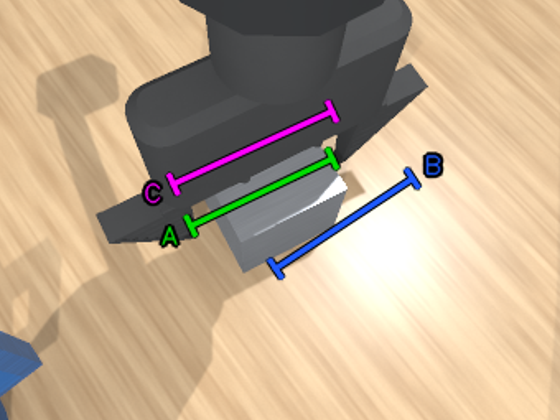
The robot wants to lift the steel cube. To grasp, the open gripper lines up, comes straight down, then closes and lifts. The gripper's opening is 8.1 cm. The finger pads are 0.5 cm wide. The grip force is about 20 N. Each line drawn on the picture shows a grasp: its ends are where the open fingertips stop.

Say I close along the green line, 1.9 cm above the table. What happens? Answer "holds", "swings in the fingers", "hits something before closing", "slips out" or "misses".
holds
